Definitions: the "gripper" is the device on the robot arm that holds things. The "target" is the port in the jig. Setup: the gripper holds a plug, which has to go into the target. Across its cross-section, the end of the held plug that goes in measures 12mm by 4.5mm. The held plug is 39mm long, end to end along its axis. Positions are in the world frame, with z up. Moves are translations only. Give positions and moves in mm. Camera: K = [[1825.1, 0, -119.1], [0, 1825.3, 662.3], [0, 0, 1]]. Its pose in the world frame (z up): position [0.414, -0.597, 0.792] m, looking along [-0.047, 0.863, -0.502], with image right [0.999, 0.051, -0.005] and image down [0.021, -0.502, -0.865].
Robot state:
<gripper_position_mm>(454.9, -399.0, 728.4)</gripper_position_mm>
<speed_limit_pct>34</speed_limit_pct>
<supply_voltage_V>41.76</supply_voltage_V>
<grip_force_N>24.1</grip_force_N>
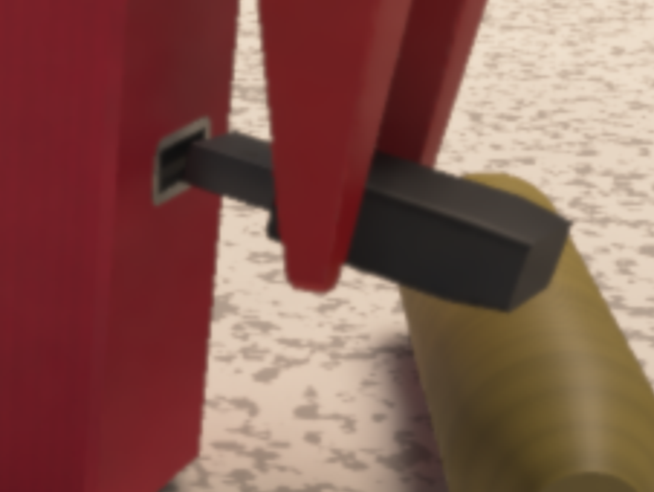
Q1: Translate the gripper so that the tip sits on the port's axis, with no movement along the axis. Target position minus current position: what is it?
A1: (0.0, 0.0, -0.9)
